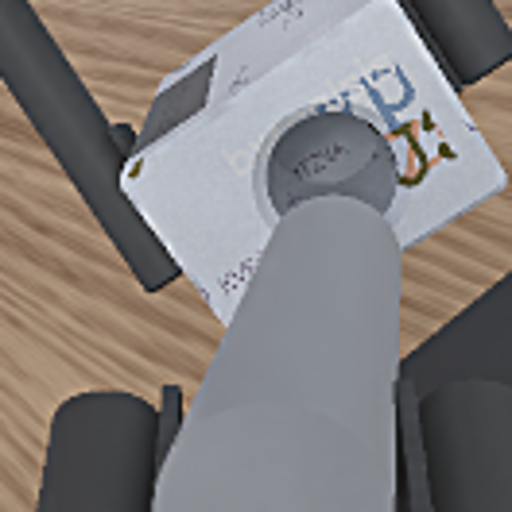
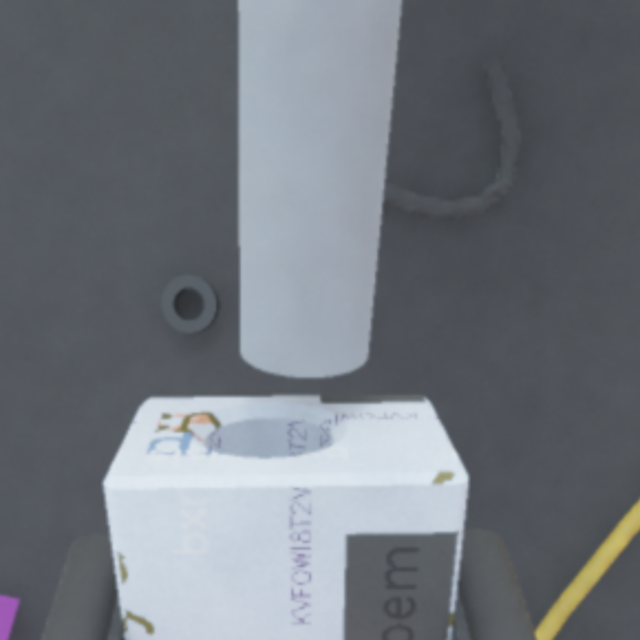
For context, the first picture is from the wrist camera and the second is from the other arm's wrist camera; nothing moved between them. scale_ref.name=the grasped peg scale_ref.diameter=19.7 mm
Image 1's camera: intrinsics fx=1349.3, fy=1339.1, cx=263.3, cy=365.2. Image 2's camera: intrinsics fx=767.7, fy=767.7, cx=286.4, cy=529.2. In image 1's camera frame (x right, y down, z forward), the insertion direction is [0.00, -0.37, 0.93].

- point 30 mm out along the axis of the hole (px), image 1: (342,238)
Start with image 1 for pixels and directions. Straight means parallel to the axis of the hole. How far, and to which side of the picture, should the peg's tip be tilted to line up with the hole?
4.9° to the left
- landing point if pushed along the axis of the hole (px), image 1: (330,243)
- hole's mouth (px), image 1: (332,180)
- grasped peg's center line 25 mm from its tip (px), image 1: (322,306)
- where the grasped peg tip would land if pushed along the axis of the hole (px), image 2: (304,409)
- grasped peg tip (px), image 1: (333,261)
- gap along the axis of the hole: 9.4 mm
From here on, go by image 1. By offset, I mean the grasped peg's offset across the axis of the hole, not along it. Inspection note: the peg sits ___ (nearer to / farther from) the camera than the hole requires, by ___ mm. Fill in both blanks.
Farther from, 9.5 mm
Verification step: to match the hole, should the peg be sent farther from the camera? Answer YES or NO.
NO
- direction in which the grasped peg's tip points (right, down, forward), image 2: [-0.03, 0.82, 0.57]
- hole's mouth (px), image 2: (268,427)
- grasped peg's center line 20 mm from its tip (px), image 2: (310,215)
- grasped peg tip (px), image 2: (304,351)
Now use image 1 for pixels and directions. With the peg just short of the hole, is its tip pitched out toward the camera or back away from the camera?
Back away from the camera
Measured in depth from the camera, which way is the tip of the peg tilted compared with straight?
Away from the camera
